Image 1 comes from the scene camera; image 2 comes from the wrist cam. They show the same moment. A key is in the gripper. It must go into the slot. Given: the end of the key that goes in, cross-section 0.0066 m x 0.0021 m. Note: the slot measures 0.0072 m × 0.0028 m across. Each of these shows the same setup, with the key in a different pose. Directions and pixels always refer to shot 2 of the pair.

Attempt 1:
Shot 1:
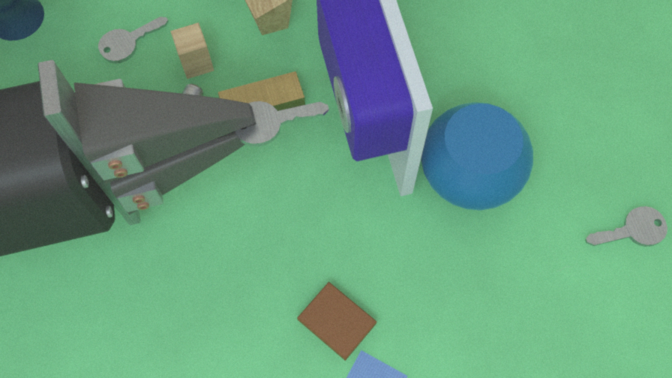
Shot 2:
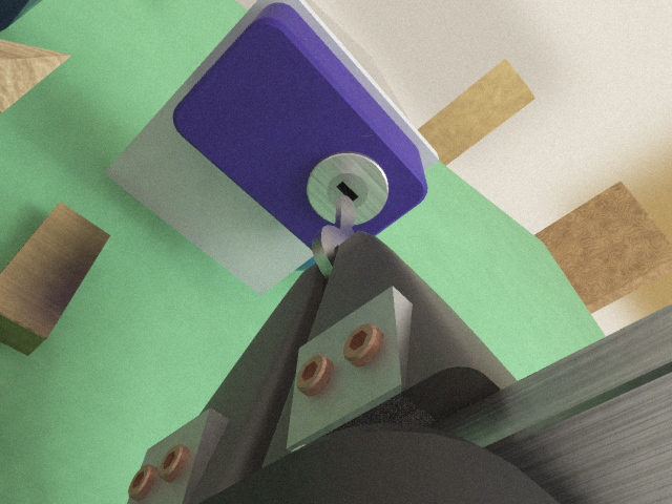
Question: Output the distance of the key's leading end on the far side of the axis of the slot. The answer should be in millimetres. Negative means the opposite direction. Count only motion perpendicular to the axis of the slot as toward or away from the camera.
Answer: 0
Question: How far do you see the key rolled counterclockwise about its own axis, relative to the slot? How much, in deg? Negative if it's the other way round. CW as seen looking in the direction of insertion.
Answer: 0
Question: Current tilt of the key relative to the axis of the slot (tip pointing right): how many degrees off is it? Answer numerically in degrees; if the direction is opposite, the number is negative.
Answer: 0
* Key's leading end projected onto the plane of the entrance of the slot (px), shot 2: (347, 191)
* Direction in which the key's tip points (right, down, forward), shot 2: [0.03, -0.57, 0.82]

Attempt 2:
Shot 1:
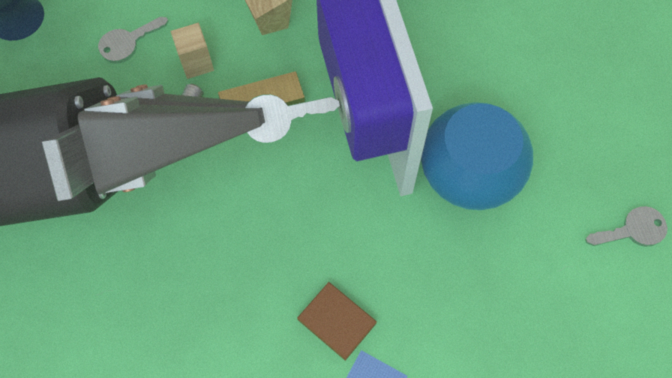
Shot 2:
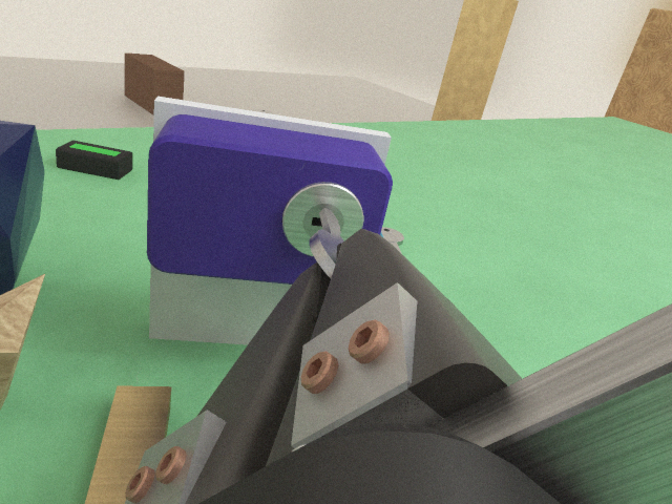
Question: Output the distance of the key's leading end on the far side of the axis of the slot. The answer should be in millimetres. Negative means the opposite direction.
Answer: -3
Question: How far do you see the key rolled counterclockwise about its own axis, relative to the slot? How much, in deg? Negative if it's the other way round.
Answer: -36
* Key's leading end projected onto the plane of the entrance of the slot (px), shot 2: (327, 212)
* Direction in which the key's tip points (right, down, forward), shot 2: [-0.12, -0.47, 0.87]

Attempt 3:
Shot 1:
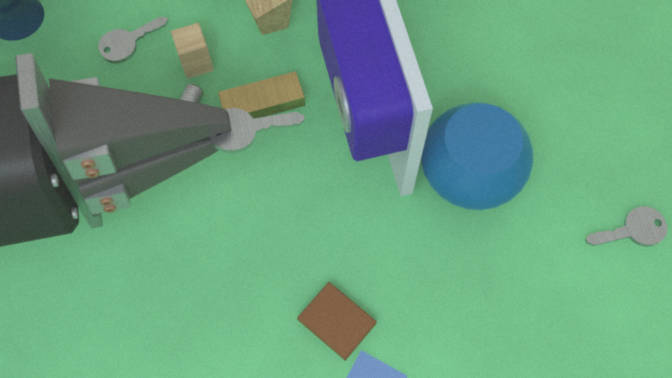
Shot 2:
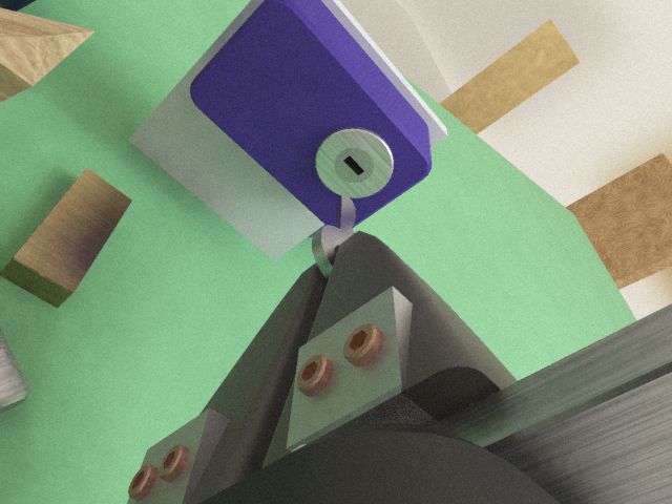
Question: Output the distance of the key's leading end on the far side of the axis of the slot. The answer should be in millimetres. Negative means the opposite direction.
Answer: 2
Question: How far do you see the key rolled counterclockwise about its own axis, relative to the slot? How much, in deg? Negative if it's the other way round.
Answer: 0
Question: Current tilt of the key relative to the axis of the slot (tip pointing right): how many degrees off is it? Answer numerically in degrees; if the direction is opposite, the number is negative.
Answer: -3
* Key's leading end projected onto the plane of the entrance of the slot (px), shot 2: (351, 172)
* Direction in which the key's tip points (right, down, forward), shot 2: [0.03, -0.57, 0.82]

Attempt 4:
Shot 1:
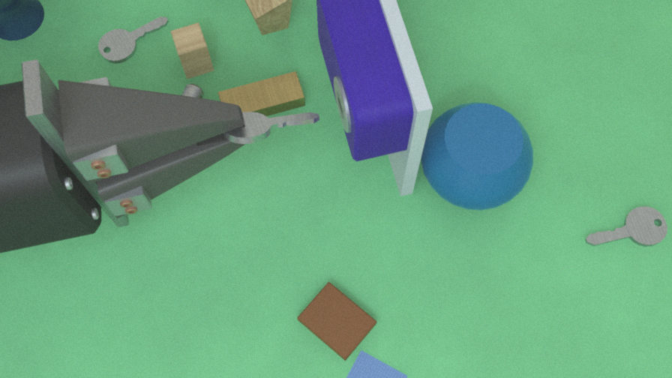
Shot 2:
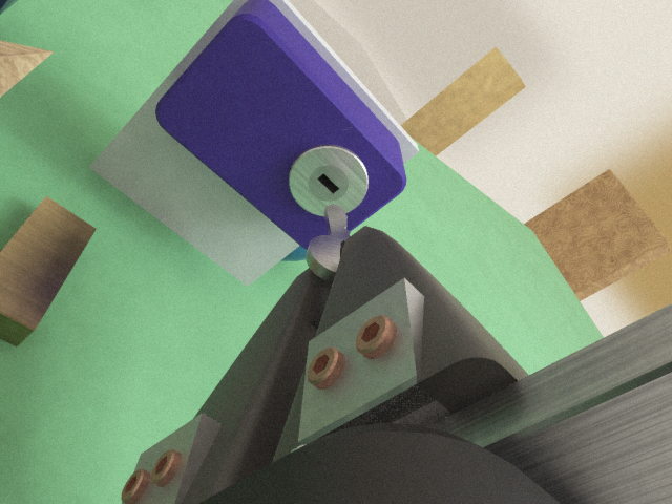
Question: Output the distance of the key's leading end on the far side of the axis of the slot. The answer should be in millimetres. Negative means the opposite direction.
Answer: 2
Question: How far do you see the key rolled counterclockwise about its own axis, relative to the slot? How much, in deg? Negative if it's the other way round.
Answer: 30
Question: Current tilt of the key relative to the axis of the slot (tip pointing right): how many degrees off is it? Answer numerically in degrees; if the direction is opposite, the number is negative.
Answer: -6
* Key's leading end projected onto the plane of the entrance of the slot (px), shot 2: (335, 190)
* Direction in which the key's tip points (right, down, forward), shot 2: [-0.10, -0.49, 0.87]

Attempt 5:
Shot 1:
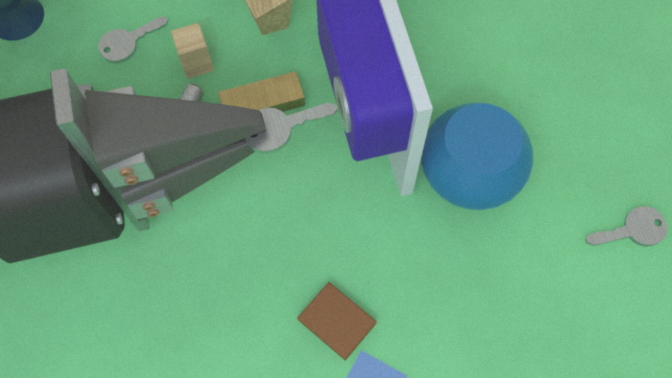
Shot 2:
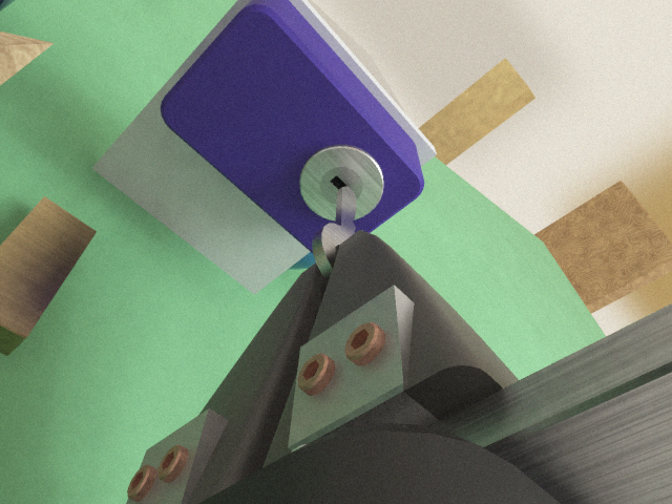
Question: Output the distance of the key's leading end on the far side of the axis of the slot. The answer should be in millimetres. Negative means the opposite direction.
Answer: 0
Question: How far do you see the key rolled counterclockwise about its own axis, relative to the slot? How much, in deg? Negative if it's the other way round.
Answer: 0
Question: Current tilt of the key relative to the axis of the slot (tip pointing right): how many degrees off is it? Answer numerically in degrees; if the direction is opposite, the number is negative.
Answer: 0
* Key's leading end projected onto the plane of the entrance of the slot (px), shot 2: (347, 187)
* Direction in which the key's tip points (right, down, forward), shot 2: [0.03, -0.65, 0.76]

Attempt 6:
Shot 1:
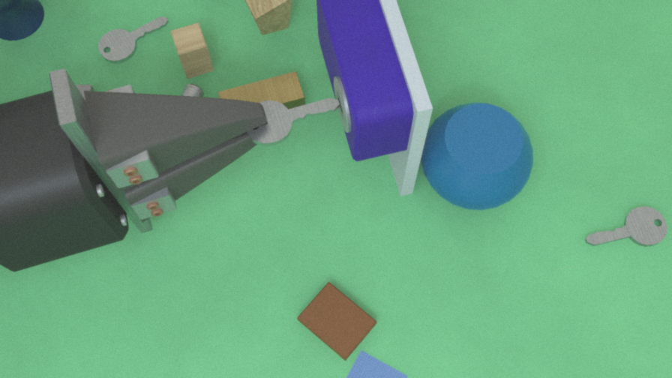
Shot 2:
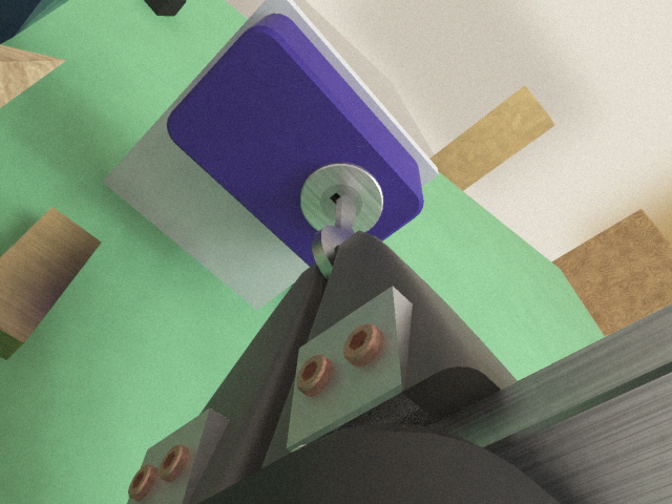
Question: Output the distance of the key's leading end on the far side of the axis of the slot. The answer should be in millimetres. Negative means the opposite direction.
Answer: -2
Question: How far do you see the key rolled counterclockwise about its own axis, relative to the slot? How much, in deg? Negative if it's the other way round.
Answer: 0
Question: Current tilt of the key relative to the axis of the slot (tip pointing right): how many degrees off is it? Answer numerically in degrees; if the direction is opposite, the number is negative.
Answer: -3
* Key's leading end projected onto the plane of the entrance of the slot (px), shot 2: (347, 199)
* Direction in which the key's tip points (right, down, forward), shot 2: [0.03, -0.57, 0.82]
